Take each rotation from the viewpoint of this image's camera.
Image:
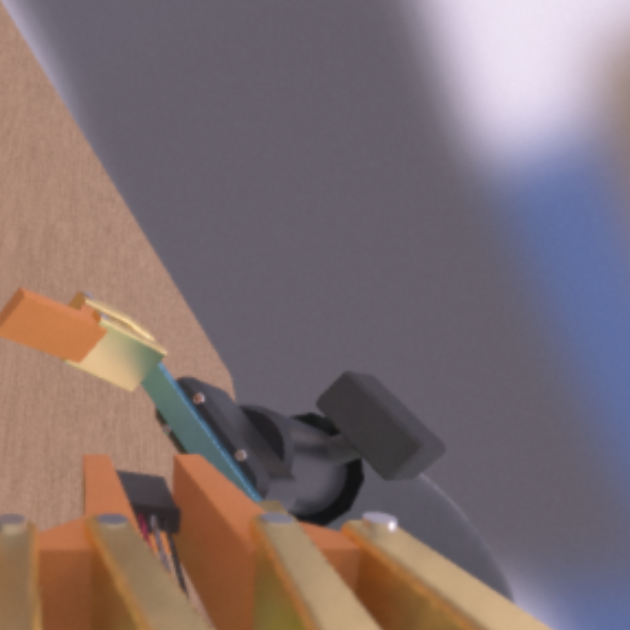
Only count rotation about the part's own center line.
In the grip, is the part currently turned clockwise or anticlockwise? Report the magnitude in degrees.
Clockwise, 8°
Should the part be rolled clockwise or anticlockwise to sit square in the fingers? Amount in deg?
Anticlockwise, 8°
